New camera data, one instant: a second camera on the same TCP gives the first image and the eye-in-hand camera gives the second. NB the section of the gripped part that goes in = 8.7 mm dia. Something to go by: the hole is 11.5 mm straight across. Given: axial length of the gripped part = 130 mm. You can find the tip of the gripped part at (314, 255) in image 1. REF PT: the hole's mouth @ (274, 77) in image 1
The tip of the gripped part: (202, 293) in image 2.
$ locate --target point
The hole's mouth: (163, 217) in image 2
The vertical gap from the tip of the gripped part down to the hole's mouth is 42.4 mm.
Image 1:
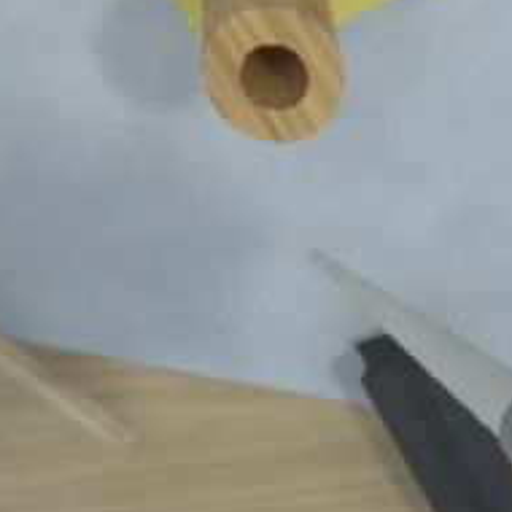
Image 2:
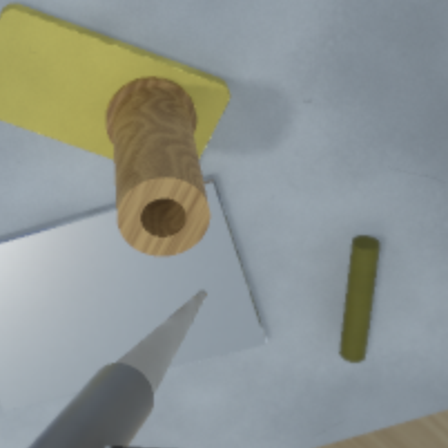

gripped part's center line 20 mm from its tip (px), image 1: (386, 310)
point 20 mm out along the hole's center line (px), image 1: (280, 130)
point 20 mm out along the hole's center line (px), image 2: (169, 264)
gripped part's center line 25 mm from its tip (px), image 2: (170, 334)
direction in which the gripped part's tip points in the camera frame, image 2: [0.39, -0.16, 0.91]
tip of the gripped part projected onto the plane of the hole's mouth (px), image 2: (184, 189)
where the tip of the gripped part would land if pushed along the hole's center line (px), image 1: (296, 129)
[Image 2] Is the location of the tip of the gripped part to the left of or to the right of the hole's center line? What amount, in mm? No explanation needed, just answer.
6.2 mm right
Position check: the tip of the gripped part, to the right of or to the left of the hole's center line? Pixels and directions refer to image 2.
right
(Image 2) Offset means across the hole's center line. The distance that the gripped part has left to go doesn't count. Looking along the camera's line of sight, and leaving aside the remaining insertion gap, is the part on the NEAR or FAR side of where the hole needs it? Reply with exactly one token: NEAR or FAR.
NEAR
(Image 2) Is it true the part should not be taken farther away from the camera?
No
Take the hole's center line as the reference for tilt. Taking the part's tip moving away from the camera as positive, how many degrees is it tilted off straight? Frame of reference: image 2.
21°
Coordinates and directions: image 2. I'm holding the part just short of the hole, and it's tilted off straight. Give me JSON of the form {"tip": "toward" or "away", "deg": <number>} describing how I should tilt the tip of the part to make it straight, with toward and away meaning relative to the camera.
{"tip": "toward", "deg": 21}
